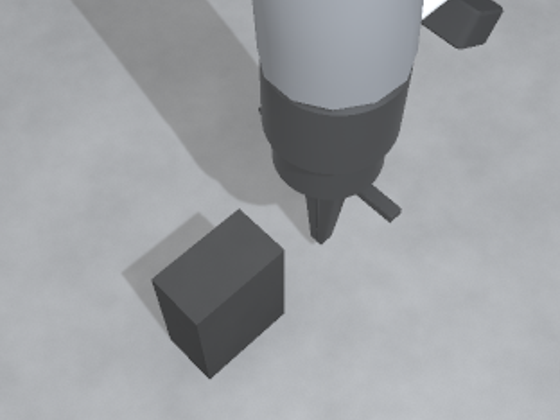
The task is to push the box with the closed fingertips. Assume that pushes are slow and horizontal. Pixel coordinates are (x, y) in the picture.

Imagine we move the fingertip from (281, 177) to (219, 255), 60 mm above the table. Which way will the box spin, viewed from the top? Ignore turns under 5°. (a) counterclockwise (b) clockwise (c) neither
a
